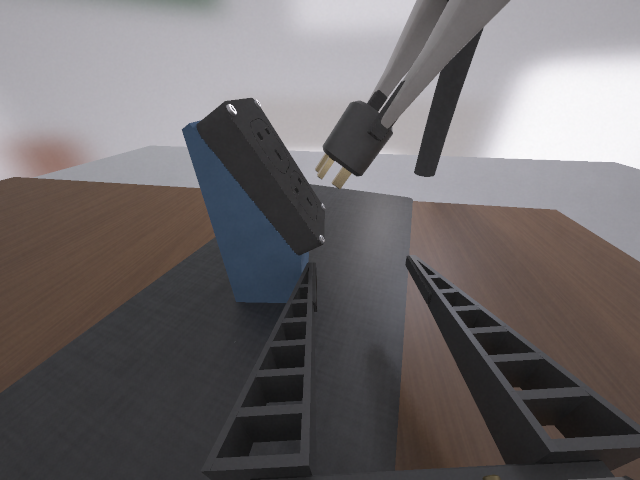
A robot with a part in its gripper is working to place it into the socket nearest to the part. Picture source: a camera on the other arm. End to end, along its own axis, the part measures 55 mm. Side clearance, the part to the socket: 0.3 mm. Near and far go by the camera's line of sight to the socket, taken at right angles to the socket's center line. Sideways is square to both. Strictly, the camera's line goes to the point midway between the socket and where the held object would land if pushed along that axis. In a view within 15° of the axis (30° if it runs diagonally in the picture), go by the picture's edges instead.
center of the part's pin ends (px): x=327, y=181
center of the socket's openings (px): x=305, y=195
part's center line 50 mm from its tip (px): x=368, y=121
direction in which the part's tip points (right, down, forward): [-0.57, 0.75, 0.34]
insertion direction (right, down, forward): [-0.86, 0.41, 0.31]
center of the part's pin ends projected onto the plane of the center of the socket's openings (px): x=303, y=194
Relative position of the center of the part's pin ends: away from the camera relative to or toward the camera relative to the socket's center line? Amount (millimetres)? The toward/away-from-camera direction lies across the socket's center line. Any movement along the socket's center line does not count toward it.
Hard to tell from this view: somewhere between 7.0 mm toward and 6.0 mm away. I'd look again from closer, or from another side.
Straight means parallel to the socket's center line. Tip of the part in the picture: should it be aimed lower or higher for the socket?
higher
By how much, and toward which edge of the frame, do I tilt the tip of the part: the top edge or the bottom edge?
26.1° toward the top edge
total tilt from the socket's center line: 26.2 degrees
